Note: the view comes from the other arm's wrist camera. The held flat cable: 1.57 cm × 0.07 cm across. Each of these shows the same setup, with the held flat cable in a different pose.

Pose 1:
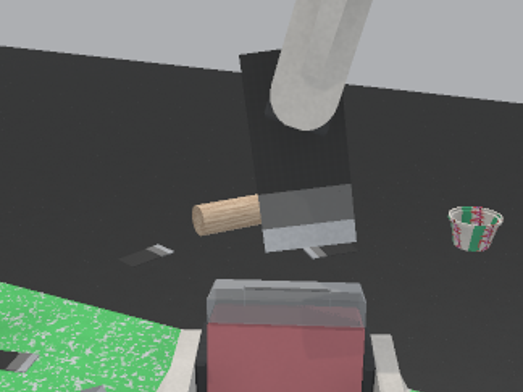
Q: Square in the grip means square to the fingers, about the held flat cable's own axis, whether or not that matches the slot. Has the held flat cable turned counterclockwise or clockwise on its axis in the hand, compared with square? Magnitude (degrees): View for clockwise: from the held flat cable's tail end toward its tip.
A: 0°
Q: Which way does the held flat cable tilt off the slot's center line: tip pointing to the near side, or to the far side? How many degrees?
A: far side, 3°
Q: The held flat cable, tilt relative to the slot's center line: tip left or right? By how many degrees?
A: right, 8°
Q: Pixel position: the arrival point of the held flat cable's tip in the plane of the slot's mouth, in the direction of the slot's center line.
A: (308, 307)
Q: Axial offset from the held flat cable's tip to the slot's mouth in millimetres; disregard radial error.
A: 11.0 mm

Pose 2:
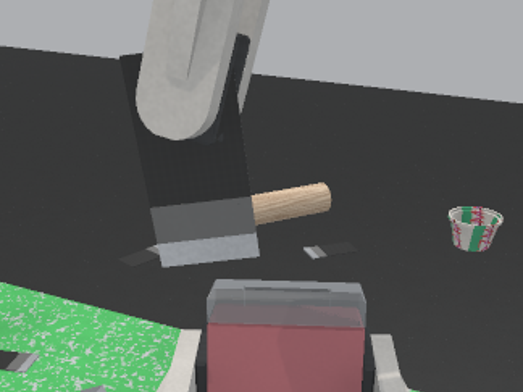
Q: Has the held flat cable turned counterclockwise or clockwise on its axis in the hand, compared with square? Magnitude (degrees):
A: counterclockwise, 13°
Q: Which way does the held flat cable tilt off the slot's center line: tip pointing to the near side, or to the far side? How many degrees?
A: far side, 11°
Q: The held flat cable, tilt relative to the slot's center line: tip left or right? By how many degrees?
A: right, 8°
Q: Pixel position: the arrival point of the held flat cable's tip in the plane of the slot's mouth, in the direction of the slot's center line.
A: (210, 321)
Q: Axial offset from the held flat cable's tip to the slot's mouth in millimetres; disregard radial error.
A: 10.1 mm

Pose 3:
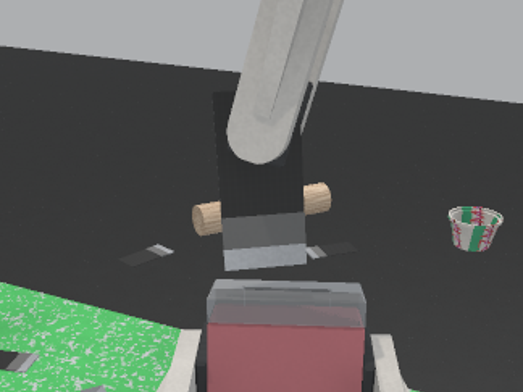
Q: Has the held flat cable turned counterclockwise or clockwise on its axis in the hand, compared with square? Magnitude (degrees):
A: counterclockwise, 20°
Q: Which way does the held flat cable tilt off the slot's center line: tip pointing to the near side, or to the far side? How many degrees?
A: far side, 1°
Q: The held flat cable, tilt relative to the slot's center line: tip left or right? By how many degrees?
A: right, 4°
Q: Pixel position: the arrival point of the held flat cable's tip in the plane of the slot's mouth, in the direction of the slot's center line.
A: (265, 289)
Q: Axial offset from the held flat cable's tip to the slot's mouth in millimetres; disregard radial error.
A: 4.4 mm

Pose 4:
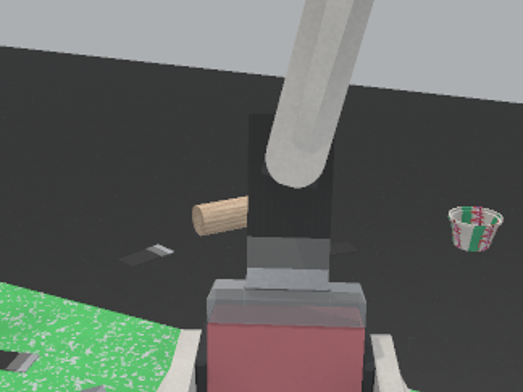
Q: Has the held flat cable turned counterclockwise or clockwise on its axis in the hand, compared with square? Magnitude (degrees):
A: 0°
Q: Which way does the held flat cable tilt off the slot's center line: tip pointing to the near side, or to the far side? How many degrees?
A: 0°
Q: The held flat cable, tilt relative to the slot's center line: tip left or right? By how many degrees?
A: 0°
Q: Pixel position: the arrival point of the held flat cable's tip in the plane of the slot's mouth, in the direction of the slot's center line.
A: (287, 289)
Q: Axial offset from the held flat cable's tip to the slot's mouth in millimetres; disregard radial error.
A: 0.2 mm

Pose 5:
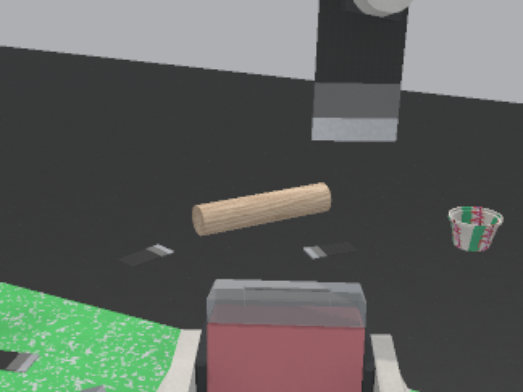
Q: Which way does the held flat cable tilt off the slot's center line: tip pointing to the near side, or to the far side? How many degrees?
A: far side, 7°
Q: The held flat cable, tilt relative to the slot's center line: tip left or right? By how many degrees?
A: left, 1°
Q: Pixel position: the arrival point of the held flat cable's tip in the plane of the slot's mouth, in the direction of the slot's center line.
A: (346, 290)
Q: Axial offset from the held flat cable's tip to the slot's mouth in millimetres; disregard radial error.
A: 28.3 mm
